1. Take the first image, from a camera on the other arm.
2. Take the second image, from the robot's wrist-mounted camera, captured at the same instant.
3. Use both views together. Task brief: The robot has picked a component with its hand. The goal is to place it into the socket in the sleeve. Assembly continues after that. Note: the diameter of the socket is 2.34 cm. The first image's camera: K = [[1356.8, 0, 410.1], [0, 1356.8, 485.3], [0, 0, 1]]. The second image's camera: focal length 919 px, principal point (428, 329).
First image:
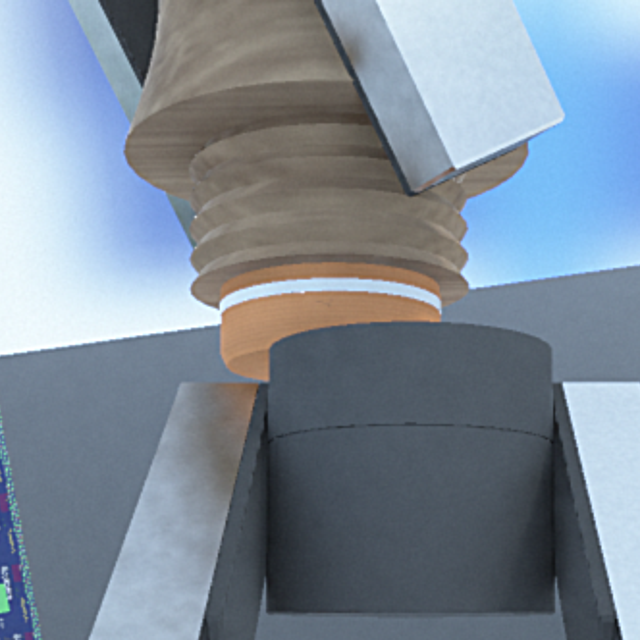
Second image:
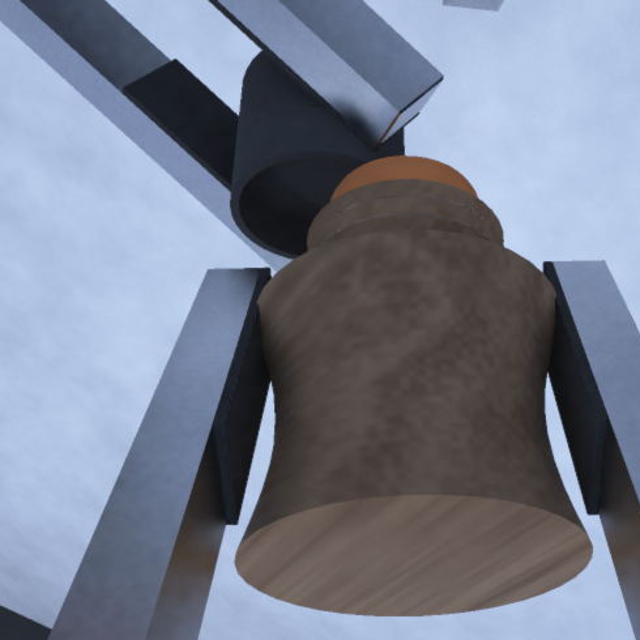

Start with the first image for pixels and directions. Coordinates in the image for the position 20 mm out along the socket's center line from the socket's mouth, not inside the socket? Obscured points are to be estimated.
(410, 144)
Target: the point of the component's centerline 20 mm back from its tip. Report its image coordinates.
(328, 171)
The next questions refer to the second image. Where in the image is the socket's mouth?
(318, 211)
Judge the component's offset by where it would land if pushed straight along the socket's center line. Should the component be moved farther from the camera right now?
Yes
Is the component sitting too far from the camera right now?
No
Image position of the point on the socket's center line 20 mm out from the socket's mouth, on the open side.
(314, 325)
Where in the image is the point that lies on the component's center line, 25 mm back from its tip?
(408, 350)
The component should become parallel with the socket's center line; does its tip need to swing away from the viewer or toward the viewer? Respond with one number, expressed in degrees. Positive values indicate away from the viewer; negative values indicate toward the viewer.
-1
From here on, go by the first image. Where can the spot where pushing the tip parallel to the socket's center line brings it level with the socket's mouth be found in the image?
(331, 375)
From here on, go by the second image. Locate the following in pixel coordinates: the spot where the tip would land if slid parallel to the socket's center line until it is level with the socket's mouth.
(404, 200)
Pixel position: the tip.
(404, 205)
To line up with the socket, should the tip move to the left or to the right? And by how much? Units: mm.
12.6 mm left
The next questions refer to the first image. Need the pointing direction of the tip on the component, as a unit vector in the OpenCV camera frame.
[0.02, 0.99, -0.10]
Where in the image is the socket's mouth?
(410, 353)
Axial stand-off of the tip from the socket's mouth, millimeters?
1.0 mm
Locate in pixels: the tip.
(331, 365)
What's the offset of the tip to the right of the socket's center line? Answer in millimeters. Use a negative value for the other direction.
-7.5
